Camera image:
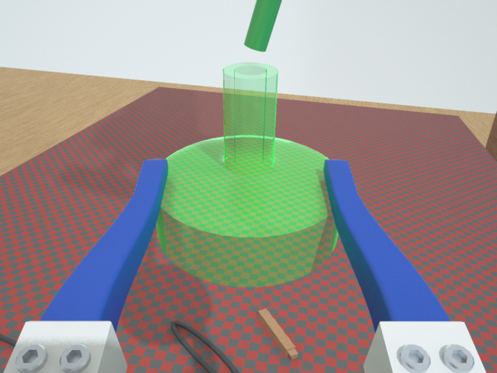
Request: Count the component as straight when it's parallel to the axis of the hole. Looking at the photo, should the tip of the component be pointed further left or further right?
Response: It should be pointed further right.

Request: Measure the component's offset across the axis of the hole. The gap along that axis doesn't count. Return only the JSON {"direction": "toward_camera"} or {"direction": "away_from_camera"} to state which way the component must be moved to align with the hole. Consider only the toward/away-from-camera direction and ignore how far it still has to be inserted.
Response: {"direction": "toward_camera"}

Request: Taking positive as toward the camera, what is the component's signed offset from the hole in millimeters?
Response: -4.7 mm

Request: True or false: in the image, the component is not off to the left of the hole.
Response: True
